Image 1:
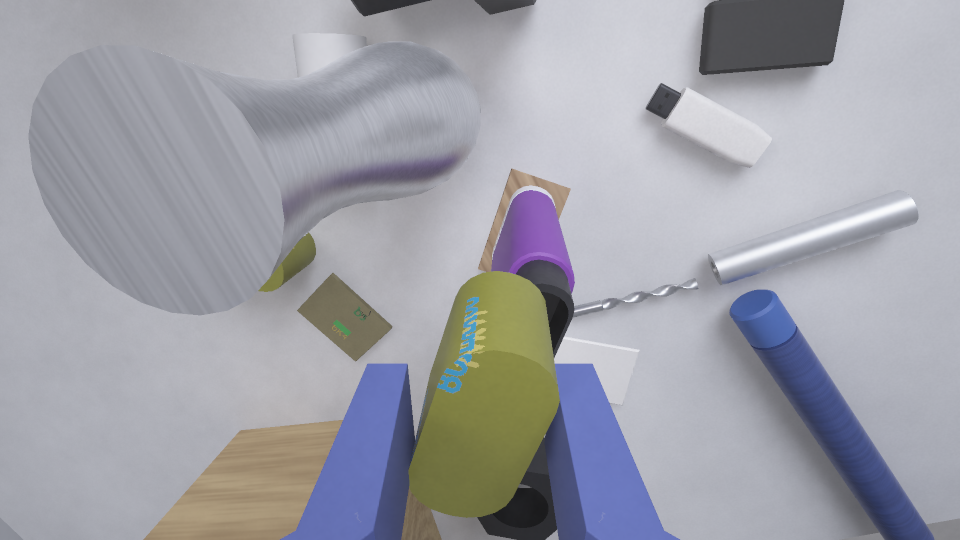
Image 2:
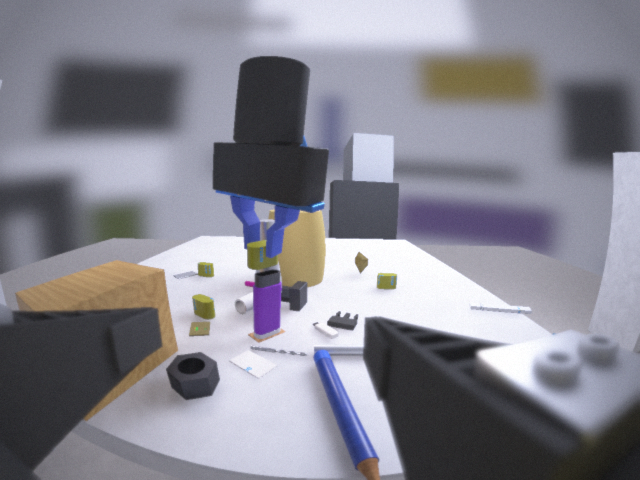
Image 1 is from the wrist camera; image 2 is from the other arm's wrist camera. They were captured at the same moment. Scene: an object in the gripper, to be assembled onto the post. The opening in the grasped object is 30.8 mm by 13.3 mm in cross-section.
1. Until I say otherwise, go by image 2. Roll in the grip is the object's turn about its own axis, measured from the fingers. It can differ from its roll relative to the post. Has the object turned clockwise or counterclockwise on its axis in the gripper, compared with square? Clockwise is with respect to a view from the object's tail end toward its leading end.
Clockwise
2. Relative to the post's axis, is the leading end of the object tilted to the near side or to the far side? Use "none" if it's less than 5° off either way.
none
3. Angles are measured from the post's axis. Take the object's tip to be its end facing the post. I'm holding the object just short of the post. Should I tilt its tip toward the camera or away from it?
Toward the camera.
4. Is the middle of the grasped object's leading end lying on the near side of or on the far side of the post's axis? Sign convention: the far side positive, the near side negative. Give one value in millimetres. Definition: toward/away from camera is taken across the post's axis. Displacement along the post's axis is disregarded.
7.6
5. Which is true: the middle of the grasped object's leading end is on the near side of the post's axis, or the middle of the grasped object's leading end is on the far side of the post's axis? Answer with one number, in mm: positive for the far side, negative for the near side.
7.6
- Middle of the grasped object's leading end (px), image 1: x=484, y=348
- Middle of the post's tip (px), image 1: x=528, y=346
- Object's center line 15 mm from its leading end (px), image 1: x=481, y=402
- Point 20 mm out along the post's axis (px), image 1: x=531, y=411
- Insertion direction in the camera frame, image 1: [0.07, -0.40, 0.91]
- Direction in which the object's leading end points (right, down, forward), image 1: [0.05, -0.45, 0.89]
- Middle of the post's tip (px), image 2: x=267, y=272
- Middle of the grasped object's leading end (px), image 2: x=262, y=265
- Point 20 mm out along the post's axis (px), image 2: x=268, y=254
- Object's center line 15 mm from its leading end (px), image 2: x=262, y=251
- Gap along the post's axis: 5.7 mm
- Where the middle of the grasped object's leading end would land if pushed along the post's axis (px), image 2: x=262, y=270
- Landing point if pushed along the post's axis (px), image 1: x=486, y=332
